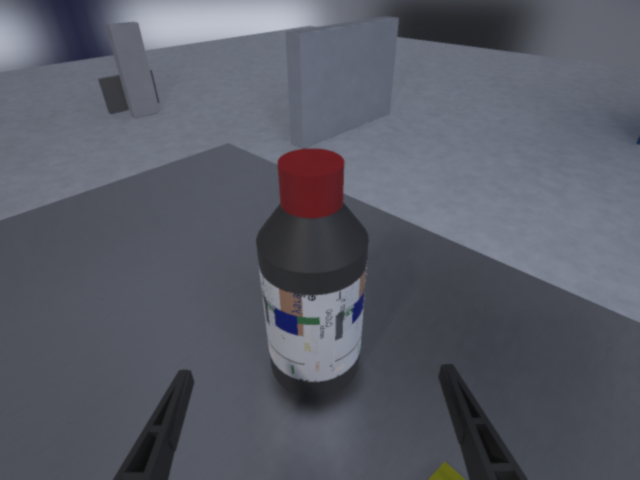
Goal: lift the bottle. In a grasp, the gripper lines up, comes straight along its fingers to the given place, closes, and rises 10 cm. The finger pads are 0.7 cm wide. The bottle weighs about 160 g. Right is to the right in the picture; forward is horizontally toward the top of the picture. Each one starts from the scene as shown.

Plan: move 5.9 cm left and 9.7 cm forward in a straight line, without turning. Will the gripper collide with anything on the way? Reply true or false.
true

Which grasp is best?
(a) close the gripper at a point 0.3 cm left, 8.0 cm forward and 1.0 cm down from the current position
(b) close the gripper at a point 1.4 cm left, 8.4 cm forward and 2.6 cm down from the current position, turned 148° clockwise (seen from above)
(a)

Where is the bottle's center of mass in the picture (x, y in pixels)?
(313, 292)
